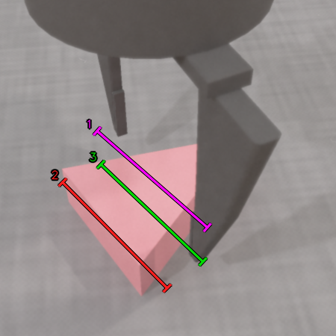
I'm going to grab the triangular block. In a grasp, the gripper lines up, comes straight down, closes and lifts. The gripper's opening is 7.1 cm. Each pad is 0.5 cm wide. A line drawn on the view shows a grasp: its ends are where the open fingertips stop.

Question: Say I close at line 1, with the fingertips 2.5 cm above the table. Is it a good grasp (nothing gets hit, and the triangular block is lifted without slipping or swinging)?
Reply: No.
